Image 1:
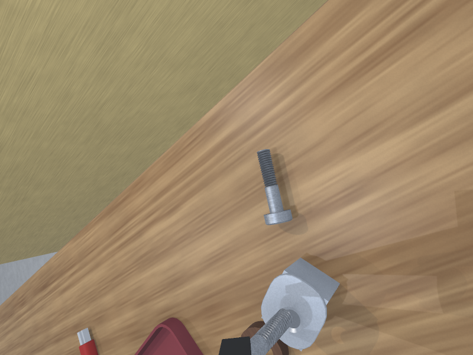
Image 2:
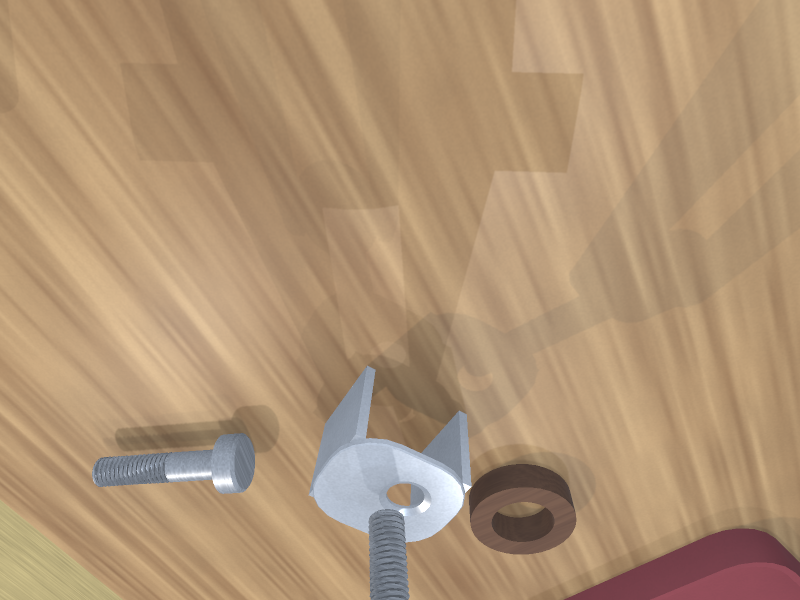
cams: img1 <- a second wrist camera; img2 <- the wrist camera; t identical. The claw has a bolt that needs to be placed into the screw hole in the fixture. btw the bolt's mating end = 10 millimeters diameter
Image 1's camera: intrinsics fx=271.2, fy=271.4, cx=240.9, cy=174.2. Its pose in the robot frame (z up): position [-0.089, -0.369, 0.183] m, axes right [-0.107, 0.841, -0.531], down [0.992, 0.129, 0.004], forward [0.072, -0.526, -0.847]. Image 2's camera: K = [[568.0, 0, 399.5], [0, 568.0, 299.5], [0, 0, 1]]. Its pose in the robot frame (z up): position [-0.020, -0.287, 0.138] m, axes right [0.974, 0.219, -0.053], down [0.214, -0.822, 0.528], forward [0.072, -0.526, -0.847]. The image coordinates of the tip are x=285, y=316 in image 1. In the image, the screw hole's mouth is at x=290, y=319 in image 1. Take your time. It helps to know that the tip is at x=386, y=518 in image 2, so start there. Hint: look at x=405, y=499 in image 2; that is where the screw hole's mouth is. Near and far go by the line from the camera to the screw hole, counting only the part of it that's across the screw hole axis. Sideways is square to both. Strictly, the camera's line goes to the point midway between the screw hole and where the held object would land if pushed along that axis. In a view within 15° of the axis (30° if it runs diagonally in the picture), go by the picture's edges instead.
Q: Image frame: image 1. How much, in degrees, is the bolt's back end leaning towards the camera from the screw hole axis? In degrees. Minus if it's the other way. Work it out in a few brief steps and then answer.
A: If it were straight, the bolt would be seen about 35° from end-on
It's seen about 44° from end-on
Its back end leans 44 - 35 = 9° farther from the camera, so its tip points closer to the camera
Answer: -9
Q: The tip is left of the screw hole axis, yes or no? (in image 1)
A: Yes
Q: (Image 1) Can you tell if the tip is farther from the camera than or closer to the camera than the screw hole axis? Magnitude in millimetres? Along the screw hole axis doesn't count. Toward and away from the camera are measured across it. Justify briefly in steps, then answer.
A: Image 1: tip at x=285, y=316, screw hole at x=290, y=319
Image 2: tip at x=386, y=518, screw hole at x=405, y=499
Let g be the gap along the axis, d the offset away from image 1's camera, and s the offset to the right in image 1
s ≈ -3.1 mm
In image 1 it looks 0.7 mm out along the axis: 0.57 g + 0.82 d + 0.01 s = 0.7
In image 2 it looks -4.8 mm across the axis (right is positive): 0.77 d + 0.63 s = -4.8
Solving: g = 6.6 mm, d = -3.7 mm
Answer: Closer, 3.7 mm
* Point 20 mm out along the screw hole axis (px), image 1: x=276, y=336
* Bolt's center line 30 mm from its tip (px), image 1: x=255, y=349
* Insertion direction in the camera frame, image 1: [0.53, 0.00, 0.85]
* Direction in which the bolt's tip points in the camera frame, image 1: [0.62, -0.12, 0.78]
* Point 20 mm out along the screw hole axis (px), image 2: x=401, y=564
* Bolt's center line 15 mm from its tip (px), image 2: x=388, y=573
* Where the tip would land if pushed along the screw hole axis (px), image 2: x=388, y=498
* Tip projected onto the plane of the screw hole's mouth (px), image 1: x=290, y=311
